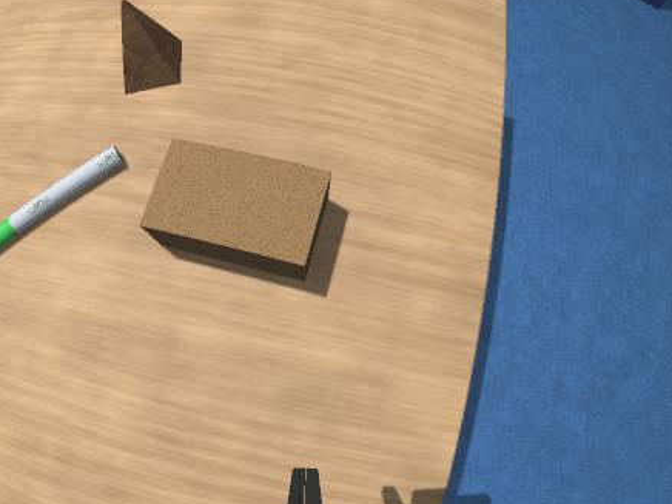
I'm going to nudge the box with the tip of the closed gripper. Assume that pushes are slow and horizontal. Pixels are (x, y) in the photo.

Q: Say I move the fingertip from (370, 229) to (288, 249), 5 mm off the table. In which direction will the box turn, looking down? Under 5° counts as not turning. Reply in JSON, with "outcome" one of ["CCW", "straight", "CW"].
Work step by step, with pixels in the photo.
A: In the photo, it goes mostly left.
The center of mass is at (239, 209). Projected to the push's height, it's at (242, 218).
The push's line passes below the center of mass.
Pushing left, below the center of mass, turns it clockwise.
Answer: {"outcome": "CW"}
